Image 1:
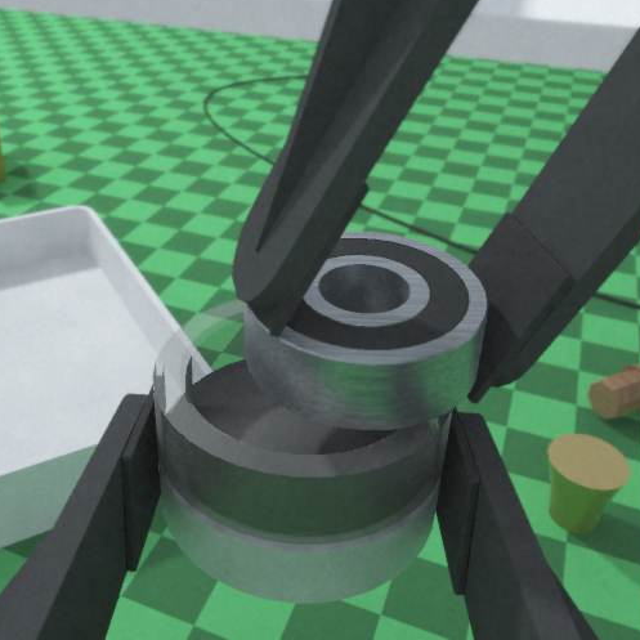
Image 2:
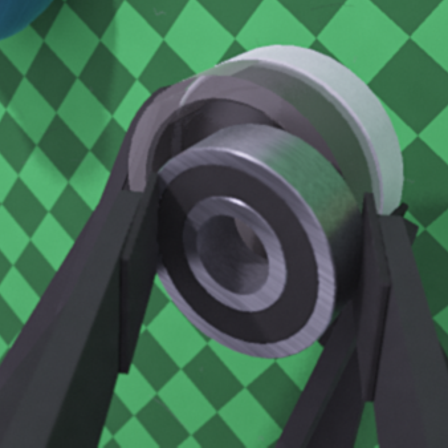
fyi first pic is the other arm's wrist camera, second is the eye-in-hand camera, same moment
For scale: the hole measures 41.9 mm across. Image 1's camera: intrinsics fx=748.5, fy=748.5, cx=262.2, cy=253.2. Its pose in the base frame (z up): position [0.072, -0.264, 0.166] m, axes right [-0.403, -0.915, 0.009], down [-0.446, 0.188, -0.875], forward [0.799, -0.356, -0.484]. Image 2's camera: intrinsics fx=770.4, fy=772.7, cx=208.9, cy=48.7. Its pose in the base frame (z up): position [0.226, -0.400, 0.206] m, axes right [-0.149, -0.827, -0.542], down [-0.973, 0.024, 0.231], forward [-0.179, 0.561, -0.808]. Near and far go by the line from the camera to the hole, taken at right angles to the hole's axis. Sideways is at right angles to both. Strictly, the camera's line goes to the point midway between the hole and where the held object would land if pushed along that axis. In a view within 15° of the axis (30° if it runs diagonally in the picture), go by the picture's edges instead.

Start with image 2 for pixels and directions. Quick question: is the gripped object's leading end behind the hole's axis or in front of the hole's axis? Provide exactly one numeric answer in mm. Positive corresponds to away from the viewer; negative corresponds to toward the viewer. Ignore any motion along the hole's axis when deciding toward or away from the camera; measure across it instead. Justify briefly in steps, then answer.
Image 2: leading end at [268, 224], hole at [231, 201]
Image 1: leading end at [359, 349], hole at [302, 368]
Let g be the gap along the axis, d the offset away from image 2's camera, and s the offset downward in image 2
s ≈ 8.0 mm
In image 2 it looks -3.3 mm out along the axis: 0.63 g + 0.77 d - 0.03 s = -3.3
In image 1 it looks 3.9 mm out along the axis: 0.8 g - 0.54 d - 0.26 s = 3.9
Solving: g = 3.1 mm, d = -6.5 mm
=> -6.5
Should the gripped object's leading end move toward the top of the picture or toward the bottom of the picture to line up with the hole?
Up
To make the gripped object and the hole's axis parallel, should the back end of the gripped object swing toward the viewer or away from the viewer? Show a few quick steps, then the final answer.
If it were straight, the gripped object would be seen about 38° from end-on
It's seen about 41° from end-on
Its back end leans 41 - 38 = 3° away from the viewer, so its leading end points toward the viewer
=> Toward
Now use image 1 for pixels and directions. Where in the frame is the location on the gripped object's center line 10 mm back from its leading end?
[362, 303]
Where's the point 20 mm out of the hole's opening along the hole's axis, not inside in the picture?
[307, 270]
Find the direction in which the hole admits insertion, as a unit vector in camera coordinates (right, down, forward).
[-0.01, 0.88, 0.47]
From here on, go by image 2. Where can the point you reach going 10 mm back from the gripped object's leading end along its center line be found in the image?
[241, 247]
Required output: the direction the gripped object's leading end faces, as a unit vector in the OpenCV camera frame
[0.56, -0.24, 0.79]
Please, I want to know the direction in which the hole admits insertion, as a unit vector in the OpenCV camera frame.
[0.54, -0.22, 0.82]
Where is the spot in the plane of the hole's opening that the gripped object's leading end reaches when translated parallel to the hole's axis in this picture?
[275, 218]
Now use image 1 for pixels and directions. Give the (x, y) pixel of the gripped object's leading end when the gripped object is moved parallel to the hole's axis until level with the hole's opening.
[358, 363]
